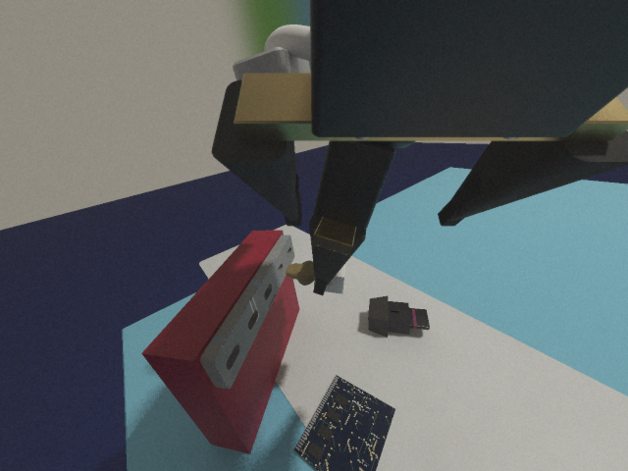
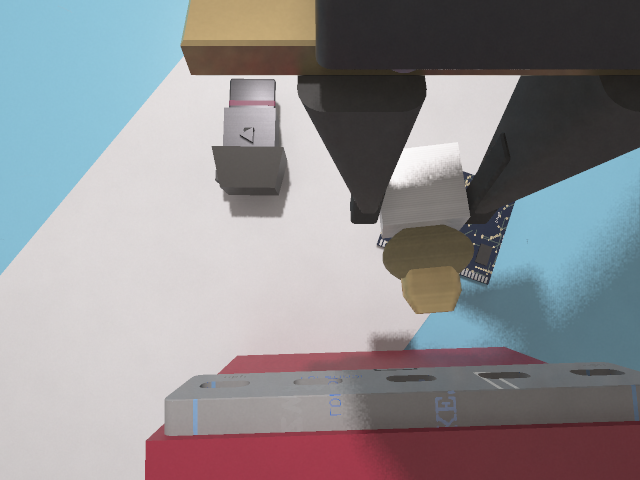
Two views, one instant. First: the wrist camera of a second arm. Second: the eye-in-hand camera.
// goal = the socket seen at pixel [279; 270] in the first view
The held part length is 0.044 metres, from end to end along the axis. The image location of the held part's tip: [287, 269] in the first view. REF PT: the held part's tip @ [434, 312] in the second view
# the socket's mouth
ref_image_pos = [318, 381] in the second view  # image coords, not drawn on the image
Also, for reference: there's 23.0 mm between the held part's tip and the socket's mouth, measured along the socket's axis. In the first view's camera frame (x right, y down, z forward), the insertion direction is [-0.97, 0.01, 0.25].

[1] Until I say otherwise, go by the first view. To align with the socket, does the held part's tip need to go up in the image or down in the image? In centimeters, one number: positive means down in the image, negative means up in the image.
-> 0.05
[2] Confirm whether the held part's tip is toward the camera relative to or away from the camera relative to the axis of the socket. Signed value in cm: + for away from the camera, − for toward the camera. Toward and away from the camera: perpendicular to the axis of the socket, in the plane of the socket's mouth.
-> -4.07
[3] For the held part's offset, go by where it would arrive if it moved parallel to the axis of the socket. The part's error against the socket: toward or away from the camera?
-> Toward
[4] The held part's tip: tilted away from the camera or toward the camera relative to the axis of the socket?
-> Toward
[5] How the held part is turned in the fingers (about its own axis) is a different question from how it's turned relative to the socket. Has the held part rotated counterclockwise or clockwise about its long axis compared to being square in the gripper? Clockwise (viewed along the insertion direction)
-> Clockwise
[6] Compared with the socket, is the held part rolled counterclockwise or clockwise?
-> Clockwise
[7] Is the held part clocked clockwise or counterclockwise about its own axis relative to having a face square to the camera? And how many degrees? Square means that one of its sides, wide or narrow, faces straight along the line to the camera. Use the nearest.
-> Counterclockwise, 33°
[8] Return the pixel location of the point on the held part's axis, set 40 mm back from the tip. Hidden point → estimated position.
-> [338, 276]
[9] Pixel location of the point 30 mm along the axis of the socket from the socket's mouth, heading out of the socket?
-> [309, 271]
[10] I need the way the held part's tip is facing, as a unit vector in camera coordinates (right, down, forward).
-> [-0.99, -0.10, 0.14]
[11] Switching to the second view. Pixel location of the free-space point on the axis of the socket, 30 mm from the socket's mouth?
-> [315, 287]
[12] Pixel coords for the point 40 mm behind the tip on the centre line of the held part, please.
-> [415, 171]
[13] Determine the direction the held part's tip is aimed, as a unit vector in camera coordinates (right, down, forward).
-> [0.07, 0.97, -0.24]
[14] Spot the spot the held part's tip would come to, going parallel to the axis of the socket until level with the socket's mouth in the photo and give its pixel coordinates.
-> [439, 402]
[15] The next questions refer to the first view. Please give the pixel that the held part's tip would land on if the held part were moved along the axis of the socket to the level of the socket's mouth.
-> [260, 269]
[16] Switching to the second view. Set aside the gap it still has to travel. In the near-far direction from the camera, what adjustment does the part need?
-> Move it farther from the camera.
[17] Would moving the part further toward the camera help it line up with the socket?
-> No
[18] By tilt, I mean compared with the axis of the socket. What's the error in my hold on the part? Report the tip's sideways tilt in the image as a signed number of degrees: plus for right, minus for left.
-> 3°
